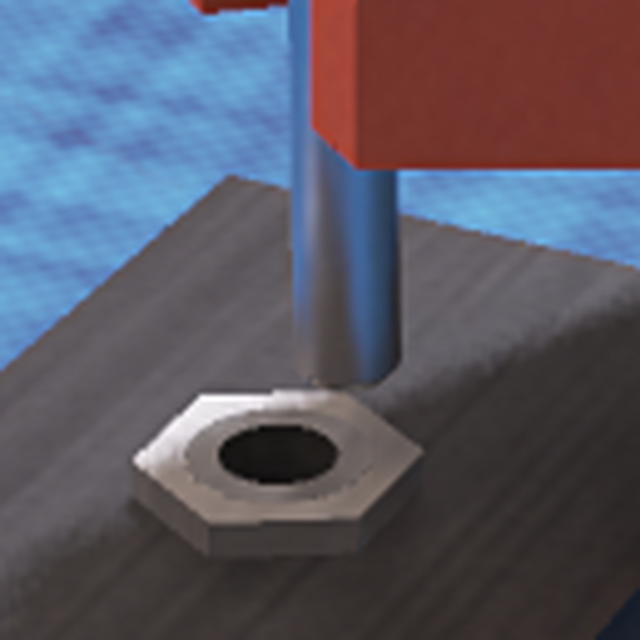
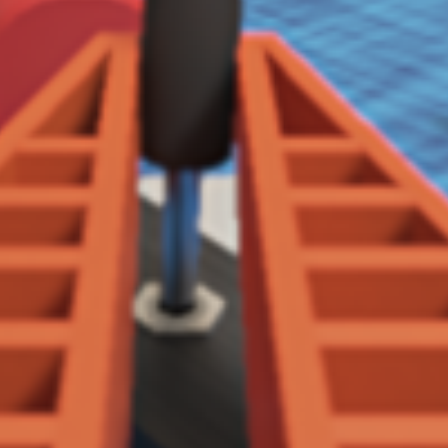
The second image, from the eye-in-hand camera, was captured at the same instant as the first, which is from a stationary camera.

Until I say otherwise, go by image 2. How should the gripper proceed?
Swing the held connector's upper end 2° left, pivoting on its leading end. Shift the held connector 2.7 mm away from the camera. Then push it straight in.
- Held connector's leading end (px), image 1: [347, 375]
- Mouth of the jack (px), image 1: [278, 455]
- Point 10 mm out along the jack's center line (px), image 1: [278, 202]
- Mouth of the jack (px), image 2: [176, 306]
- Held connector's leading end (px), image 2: [176, 300]
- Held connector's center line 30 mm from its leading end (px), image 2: [190, 40]
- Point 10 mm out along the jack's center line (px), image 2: [177, 226]
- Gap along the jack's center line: 2.6 mm
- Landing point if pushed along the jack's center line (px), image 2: [176, 320]
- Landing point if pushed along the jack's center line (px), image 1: [347, 440]
